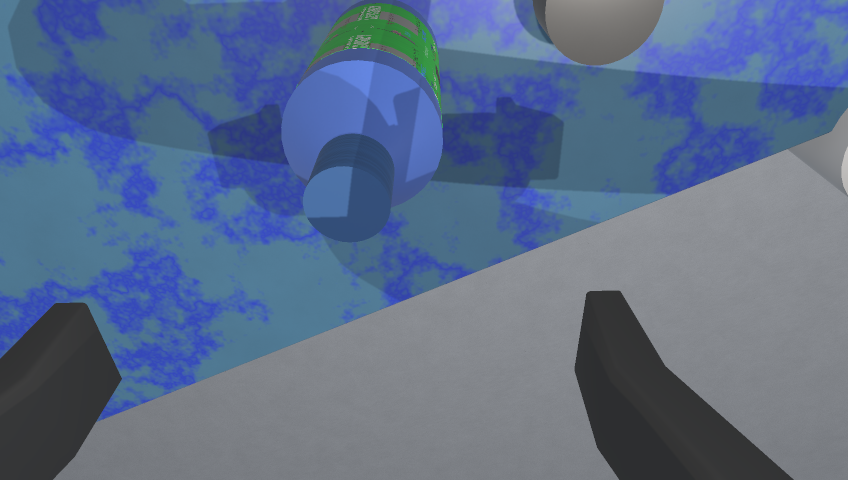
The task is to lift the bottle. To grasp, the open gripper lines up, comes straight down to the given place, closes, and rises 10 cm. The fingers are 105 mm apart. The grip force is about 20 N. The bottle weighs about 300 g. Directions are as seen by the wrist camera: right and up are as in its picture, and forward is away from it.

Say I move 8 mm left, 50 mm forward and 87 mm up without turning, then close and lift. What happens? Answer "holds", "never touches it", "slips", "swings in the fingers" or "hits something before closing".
never touches it
